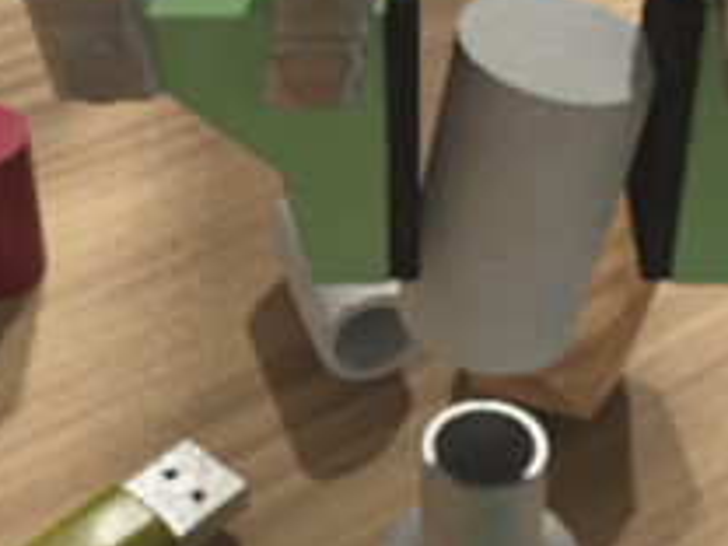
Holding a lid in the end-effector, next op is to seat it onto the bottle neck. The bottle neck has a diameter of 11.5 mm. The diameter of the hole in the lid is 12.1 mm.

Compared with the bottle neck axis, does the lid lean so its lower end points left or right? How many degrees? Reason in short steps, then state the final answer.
Lower end at (485, 313)
20 mm back along its center line: (535, 129)
If it were straight, that would be at (491, 126)
The difference has a component of 44.5 px right
At about 12.59 px/mm, that's 44.5 / 12.59 = 3.5 mm
Its tail end leans asin(3.5 / 20) = 10° that way, so its lower end points left
So: left, 10 deg

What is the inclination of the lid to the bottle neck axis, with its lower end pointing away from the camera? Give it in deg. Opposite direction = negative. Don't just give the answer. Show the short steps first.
If it were straight, the lid would be seen about 48° from end-on
It's seen about 49° from end-on
Its tail end leans 49 - 48 = 1° away from the camera, so its lower end points toward the camera
So: -1

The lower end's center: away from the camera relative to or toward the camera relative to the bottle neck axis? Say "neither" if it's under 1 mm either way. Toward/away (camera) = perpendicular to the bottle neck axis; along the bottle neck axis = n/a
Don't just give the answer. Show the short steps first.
Lower end at (485, 313), bottle neck at (484, 446)
Gap along the axis ≈ 11.0 mm
Pushed straight on, it lands at (482, 401)
Its miss has a component of 44.3 px away from the camera
Scale that way ≈ 8.01 px/mm
Offset = 44.3 / 8.01 = 5.5 mm
So: away

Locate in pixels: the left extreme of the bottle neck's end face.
(420, 443)

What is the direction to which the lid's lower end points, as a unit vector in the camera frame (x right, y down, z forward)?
[-0.18, 0.77, 0.62]
